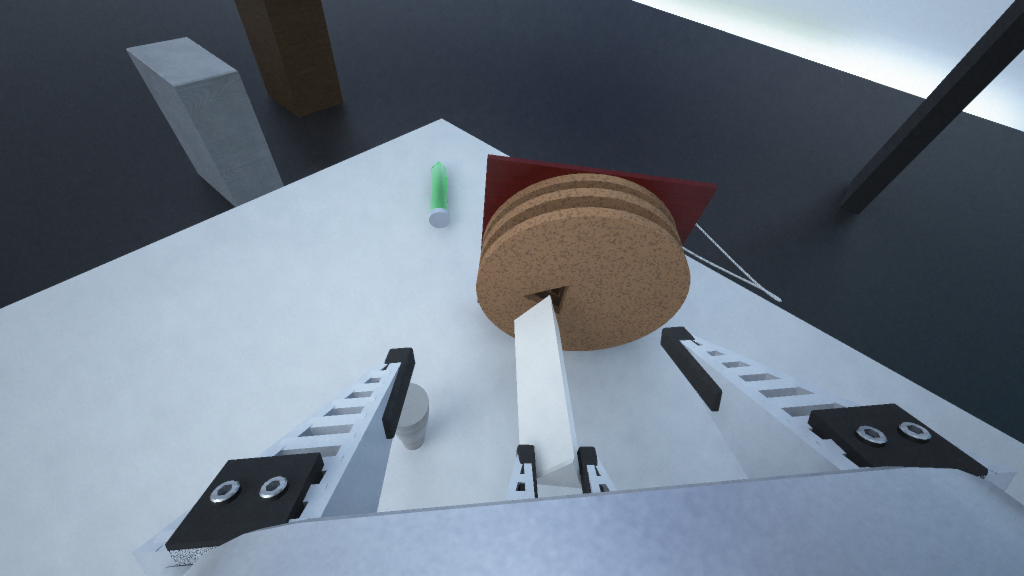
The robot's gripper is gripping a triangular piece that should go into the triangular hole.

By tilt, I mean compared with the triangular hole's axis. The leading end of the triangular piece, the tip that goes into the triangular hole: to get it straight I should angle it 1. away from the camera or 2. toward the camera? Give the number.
2
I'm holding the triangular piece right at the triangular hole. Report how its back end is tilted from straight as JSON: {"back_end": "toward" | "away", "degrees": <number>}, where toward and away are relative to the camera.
{"back_end": "toward", "degrees": 9}
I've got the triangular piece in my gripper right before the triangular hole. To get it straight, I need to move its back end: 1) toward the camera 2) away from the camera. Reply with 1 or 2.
2
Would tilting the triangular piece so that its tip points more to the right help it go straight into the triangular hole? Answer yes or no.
yes
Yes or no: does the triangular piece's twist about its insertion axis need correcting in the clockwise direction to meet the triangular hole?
Yes
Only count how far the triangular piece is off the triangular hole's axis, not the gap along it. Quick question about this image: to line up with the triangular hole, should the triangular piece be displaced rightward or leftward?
It should be displaced rightward.
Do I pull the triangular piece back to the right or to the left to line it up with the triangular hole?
right
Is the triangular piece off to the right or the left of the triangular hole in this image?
The left
